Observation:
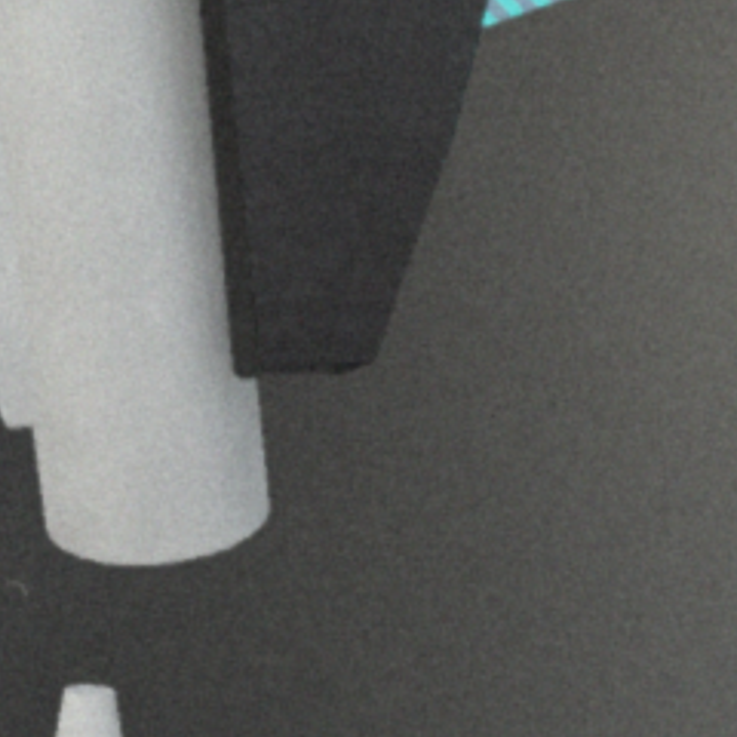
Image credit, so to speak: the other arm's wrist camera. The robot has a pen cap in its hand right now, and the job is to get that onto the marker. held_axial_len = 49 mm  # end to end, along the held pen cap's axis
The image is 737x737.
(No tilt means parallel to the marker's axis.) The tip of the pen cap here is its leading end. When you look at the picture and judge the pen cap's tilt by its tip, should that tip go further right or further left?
The tip should go further left.

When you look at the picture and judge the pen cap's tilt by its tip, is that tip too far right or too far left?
The tip is too far right.

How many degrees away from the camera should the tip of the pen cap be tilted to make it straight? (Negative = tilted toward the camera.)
-19.6°

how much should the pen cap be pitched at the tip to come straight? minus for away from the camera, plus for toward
+19.6°
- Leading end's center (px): (157, 516)
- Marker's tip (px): (89, 690)
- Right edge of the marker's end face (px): (114, 691)
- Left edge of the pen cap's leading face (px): (47, 526)
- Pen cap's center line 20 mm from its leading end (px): (126, 265)
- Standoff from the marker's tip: 13 mm
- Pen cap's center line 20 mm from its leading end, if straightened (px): (158, 259)
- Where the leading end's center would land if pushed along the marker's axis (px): (156, 691)
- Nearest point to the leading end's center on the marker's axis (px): (91, 515)
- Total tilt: 20.8°
